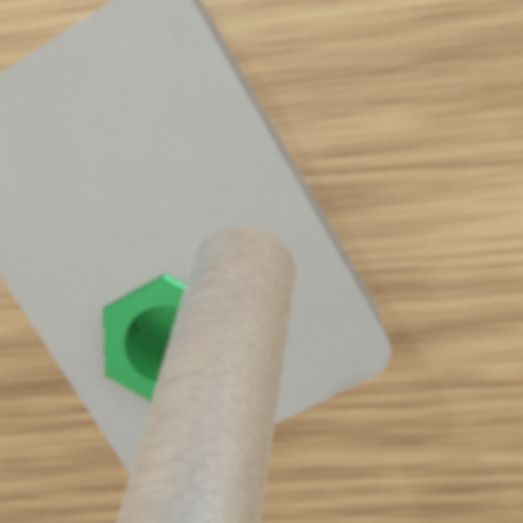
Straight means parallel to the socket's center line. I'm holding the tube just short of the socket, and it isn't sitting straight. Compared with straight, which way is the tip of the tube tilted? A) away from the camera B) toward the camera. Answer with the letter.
B

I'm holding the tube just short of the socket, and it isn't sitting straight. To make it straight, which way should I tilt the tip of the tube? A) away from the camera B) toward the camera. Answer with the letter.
A

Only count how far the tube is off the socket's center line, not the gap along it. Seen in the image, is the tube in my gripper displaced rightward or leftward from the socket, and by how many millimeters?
Rightward, 11.6 mm

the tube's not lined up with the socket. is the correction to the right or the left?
to the left

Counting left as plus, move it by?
11.6 mm

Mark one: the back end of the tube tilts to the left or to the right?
left

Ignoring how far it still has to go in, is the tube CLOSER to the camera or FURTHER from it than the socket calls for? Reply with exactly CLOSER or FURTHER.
CLOSER

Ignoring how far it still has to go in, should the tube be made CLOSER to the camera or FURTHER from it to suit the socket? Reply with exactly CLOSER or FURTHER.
FURTHER
